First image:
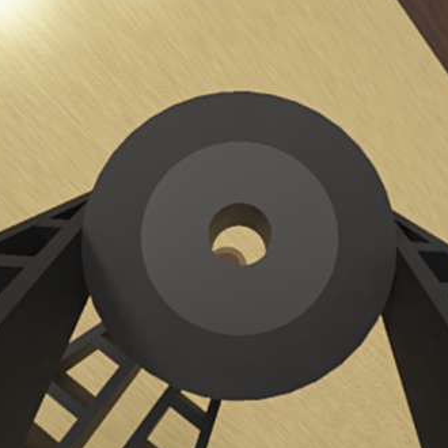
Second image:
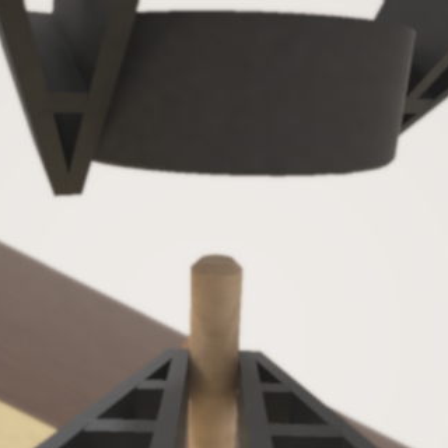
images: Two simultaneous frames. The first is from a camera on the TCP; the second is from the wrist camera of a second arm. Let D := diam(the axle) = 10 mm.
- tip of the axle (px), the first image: (226,265)
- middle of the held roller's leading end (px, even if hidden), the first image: (238,252)
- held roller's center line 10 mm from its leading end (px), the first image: (239,243)
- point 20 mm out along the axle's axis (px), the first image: (225,251)
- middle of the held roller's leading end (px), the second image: (232,154)
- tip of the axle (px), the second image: (217,259)
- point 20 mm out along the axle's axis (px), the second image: (220,146)
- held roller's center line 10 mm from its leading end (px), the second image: (235,91)
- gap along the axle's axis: 18.6 mm
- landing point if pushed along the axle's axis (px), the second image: (228,256)
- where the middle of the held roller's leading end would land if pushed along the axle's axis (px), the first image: (238,265)

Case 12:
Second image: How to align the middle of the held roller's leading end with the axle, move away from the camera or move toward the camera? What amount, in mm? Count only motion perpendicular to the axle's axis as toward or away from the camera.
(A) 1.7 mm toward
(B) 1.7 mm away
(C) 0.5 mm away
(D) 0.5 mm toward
A

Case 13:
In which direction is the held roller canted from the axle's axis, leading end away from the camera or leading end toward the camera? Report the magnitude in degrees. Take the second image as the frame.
0°

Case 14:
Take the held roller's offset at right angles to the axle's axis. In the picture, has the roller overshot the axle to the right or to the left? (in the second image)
It has overshot to the right.

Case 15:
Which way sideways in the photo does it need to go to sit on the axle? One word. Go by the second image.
left

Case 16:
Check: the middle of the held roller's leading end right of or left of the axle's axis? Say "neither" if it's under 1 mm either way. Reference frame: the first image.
right
